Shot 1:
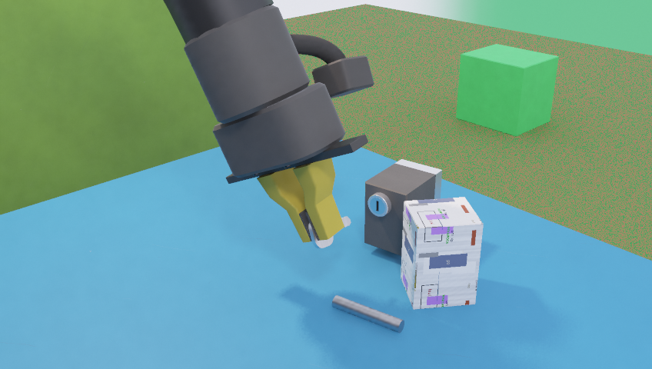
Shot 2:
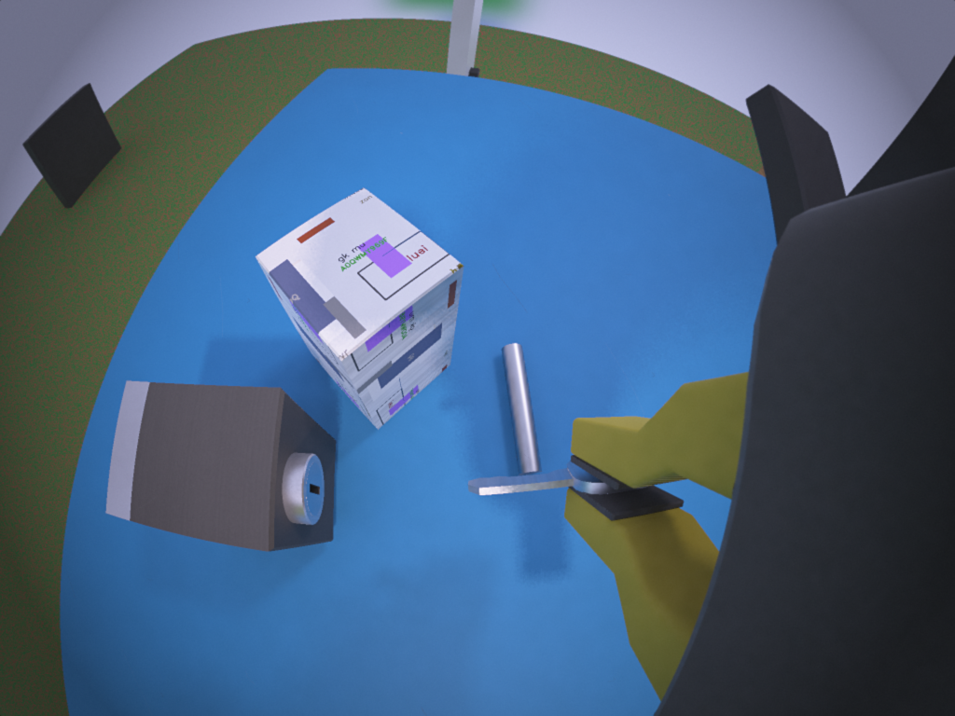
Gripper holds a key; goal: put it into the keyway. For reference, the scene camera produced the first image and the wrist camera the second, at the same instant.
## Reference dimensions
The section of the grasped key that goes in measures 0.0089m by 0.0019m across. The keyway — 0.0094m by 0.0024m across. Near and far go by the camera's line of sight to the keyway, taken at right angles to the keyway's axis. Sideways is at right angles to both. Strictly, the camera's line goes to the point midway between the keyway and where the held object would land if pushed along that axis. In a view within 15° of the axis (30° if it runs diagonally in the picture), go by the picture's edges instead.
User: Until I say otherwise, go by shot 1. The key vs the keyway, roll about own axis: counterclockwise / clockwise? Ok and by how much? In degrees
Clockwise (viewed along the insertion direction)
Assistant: Counterclockwise, 25.5 degrees

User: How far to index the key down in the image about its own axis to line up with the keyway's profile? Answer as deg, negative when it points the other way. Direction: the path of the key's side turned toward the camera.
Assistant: 25.5

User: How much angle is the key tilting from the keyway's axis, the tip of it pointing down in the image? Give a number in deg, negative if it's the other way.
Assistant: 7.6

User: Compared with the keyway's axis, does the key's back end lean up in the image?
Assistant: Yes

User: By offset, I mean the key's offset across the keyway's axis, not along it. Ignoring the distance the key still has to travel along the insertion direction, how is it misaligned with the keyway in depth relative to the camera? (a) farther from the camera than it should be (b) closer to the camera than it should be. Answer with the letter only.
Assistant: b

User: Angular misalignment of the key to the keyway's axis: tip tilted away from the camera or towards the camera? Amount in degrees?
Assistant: Away, 8.8 degrees

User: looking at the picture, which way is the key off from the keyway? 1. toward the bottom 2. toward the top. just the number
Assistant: 2
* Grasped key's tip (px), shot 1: x=349, y=221
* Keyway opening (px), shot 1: x=377, y=206
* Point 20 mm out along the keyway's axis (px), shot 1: x=363, y=215
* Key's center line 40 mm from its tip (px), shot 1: x=319, y=232
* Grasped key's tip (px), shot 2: x=468, y=486
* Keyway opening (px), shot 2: x=314, y=489
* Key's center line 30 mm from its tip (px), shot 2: x=584, y=474
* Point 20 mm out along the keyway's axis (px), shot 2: x=385, y=492
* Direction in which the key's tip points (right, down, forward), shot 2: [-0.99, 0.09, 0.05]
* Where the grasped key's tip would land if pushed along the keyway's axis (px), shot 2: x=309, y=482
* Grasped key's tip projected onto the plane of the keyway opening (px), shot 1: x=378, y=201

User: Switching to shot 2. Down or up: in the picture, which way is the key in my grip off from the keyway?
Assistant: up

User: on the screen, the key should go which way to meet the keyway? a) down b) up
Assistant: a
